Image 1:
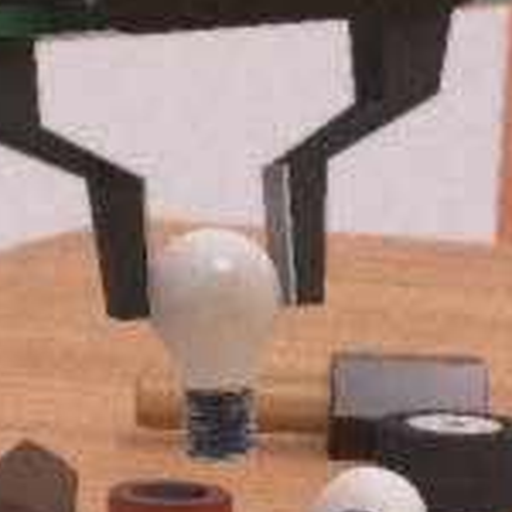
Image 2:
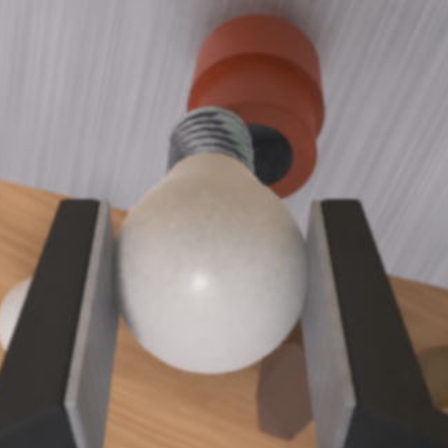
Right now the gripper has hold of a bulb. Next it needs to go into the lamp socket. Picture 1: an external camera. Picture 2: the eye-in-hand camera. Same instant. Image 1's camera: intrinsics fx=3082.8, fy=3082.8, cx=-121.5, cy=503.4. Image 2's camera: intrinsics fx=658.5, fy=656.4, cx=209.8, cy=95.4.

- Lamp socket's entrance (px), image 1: (170, 491)
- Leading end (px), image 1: (219, 454)
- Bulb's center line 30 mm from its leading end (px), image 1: (211, 270)
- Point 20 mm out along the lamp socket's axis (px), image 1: (175, 371)
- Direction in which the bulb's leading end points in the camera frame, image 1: [0.07, 0.97, 0.24]
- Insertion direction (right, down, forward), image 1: [-0.02, 0.98, 0.22]
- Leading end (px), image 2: (210, 139)
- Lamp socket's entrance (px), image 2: (252, 156)
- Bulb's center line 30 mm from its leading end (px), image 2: (210, 297)
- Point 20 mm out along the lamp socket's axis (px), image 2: (248, 243)
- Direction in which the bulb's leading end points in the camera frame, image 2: [0.00, -0.50, 0.87]
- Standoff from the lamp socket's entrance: 0.0079 m
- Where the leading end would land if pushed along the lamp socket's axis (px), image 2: (214, 110)
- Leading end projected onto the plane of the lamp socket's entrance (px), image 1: (217, 502)
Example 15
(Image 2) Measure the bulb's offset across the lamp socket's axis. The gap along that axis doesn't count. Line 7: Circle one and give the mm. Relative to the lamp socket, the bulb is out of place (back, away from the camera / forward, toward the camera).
Forward, toward the camera, 8.0 mm
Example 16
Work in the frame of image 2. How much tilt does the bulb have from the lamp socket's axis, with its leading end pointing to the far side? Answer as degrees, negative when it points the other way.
1
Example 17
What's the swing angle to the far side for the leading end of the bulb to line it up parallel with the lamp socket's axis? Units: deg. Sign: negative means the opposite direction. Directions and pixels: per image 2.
-1
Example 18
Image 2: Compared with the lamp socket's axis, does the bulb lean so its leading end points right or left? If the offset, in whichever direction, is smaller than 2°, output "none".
Left
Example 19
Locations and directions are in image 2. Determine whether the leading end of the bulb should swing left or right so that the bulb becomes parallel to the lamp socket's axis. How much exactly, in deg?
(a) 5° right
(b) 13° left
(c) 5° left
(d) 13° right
a
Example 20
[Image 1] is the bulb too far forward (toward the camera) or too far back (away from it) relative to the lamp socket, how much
too far forward, 7.1 mm
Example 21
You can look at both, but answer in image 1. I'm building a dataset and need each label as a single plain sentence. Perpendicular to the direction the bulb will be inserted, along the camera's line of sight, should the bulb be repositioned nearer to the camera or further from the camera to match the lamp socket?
It should be repositioned further from the camera.
